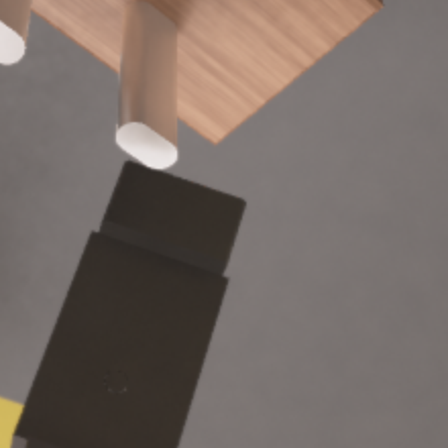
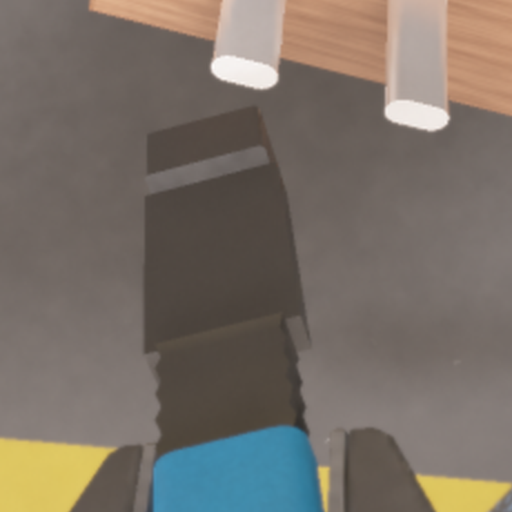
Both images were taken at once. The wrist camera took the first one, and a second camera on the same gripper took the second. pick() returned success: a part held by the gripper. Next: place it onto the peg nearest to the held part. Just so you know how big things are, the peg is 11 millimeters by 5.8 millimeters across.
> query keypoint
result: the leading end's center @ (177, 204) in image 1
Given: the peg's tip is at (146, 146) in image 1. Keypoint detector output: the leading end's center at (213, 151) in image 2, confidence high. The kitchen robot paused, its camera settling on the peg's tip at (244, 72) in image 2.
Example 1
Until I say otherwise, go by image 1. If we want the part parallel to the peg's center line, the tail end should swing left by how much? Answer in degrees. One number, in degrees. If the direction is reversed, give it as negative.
-15
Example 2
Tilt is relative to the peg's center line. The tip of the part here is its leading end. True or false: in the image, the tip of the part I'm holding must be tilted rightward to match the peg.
False
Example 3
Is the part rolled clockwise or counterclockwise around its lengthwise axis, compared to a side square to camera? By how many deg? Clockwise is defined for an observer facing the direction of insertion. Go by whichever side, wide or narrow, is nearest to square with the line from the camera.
1° clockwise
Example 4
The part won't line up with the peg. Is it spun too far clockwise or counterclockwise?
It's spun 30° too far counterclockwise.
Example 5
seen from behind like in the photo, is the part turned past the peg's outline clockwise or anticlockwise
anticlockwise
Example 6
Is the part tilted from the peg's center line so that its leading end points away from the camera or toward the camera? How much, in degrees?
9° toward
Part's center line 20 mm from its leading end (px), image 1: (138, 316)
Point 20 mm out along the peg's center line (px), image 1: (144, 237)
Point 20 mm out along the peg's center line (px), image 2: (232, 167)
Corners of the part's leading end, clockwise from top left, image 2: (144, 133), (258, 103), (279, 168), (170, 197)
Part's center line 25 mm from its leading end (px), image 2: (220, 254)
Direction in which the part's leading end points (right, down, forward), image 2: [-0.10, -0.63, 0.77]
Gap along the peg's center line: 14 mm
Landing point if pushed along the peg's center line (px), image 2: (223, 84)
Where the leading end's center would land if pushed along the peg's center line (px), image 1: (177, 139)
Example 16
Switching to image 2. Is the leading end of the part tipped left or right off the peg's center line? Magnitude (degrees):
7° left
